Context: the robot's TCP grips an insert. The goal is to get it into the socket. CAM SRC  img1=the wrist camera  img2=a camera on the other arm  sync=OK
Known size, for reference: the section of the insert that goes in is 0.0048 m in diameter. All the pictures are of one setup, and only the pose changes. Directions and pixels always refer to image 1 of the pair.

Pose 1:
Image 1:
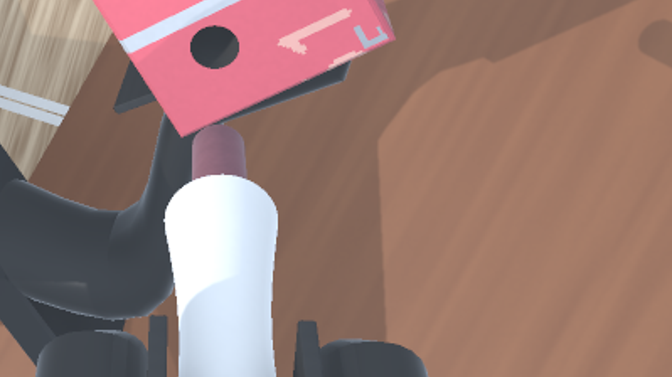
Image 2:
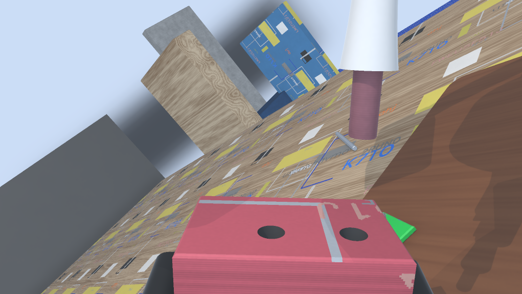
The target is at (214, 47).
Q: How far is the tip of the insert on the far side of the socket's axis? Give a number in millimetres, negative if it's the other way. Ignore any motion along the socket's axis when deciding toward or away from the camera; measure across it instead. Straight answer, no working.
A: 0.0

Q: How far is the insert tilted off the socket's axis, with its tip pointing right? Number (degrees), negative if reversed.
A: 0
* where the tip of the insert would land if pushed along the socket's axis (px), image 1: (214, 47)

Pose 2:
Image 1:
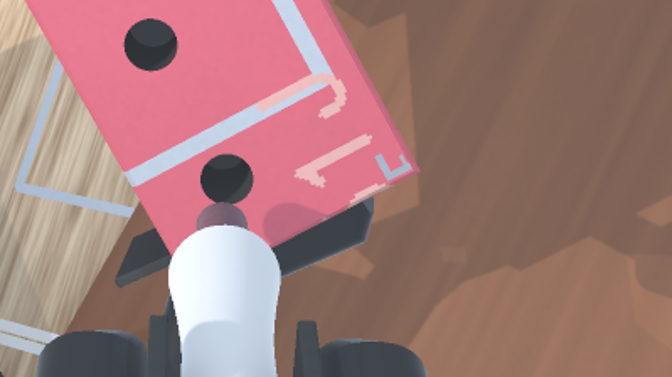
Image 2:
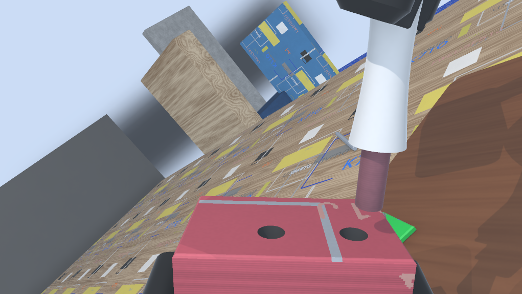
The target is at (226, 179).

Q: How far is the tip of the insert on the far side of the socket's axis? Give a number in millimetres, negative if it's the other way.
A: 2.3

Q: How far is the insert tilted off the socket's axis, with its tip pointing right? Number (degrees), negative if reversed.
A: 1
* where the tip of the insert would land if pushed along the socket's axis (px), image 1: (219, 202)

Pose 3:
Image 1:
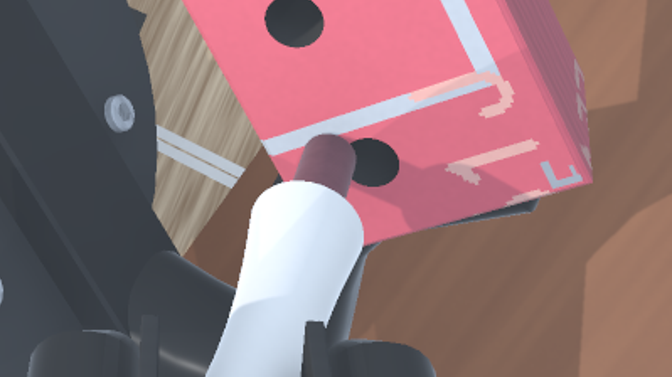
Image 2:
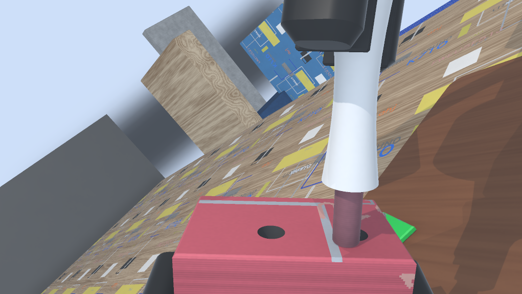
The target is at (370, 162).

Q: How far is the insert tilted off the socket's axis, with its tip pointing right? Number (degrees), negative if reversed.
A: 2
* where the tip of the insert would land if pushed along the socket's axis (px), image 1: (330, 153)

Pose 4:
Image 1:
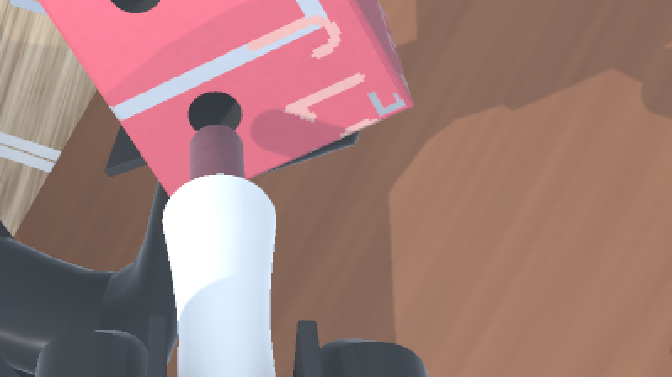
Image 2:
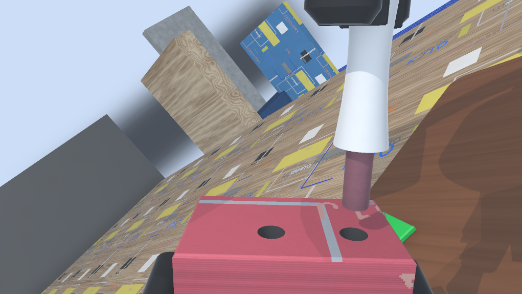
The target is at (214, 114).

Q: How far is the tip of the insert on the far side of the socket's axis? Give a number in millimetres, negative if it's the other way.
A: -0.2

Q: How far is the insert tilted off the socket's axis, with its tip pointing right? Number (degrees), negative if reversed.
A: 0
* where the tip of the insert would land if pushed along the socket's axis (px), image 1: (215, 112)

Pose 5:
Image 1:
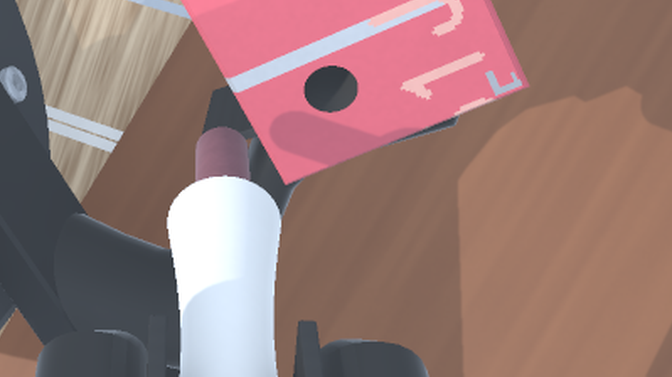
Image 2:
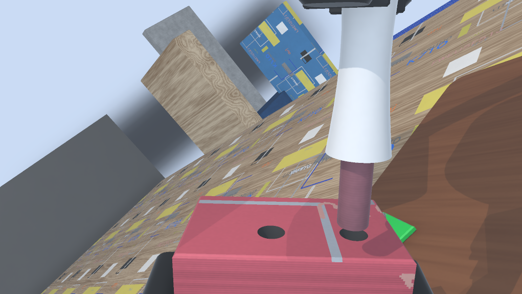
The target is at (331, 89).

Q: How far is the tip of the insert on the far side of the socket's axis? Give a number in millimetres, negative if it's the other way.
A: 0.6

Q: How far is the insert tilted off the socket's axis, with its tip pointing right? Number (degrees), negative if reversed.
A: 0
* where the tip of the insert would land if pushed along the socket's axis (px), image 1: (220, 106)
